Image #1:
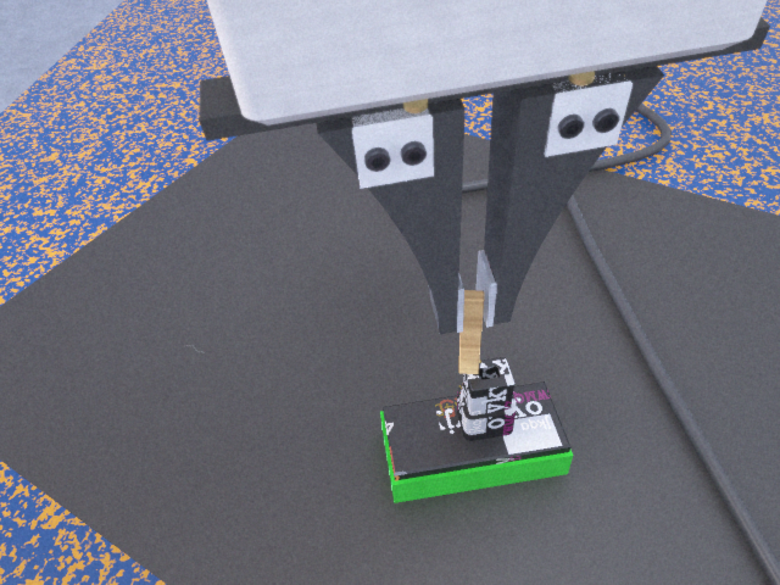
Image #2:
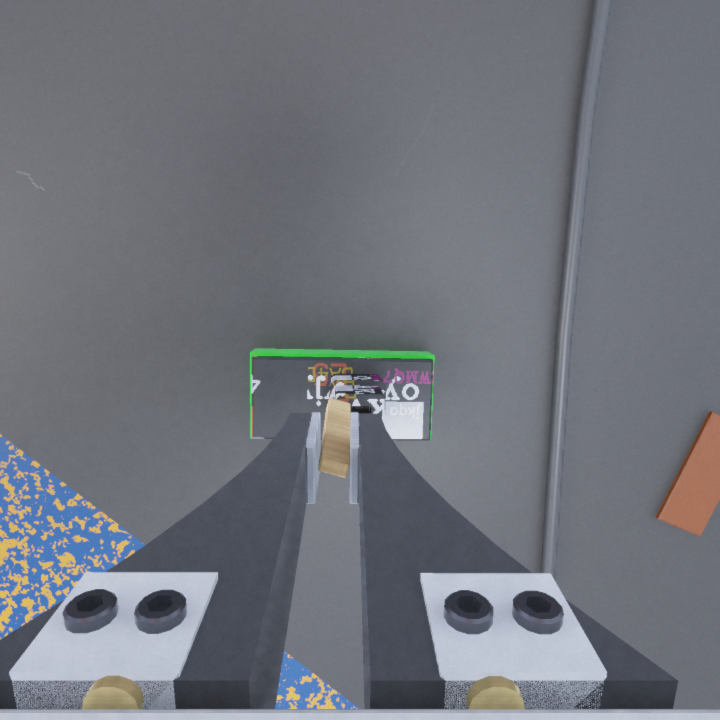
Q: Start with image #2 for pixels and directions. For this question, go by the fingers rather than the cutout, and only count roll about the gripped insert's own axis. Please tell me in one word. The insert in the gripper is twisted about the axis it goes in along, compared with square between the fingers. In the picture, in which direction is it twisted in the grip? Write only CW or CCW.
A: CW

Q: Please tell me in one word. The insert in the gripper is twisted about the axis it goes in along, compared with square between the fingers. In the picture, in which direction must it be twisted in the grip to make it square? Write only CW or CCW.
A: CCW

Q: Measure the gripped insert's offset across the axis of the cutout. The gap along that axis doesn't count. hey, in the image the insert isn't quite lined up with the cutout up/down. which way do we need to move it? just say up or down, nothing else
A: down

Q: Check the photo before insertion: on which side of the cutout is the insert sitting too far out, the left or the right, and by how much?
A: The left, 7.0 mm

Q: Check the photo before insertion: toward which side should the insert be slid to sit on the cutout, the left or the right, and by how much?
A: The right, 7.0 mm

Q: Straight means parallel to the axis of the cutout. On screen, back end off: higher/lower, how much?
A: Lower, 7°

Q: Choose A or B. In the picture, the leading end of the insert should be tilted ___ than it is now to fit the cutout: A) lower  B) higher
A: A

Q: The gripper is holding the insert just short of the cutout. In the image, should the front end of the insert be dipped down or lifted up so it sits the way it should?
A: down

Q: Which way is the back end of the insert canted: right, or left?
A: It's canted left.

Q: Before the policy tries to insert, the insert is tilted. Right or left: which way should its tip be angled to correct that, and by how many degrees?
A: Left, 2 degrees

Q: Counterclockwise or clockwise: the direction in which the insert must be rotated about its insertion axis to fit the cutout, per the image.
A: counterclockwise

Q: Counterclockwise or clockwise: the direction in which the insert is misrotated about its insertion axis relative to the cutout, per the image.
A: clockwise
